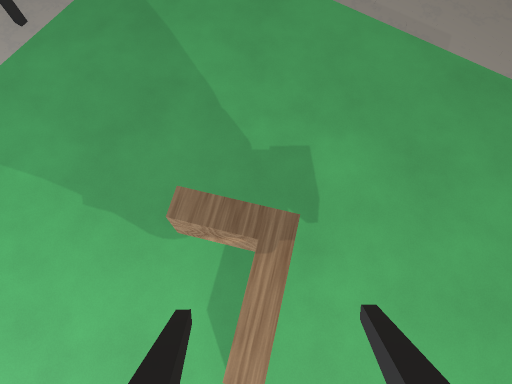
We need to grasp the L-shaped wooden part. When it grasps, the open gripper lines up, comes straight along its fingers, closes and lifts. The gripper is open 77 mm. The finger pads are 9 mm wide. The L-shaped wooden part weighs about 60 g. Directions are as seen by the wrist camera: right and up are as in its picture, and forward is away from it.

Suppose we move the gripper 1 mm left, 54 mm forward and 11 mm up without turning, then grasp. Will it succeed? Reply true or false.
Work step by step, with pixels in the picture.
Open fingertips: (205, 266) and (332, 262)
Their height above the table: 11 mm
Way in: clear.
The fingers overlap it by 35 mm from their tips.
Width at the pads: 27 mm
Once gripped, the pads press on it head-on.
Weight: about 60 g
Center of mass: (246, 266)
The pads can hold that.
Answer: true
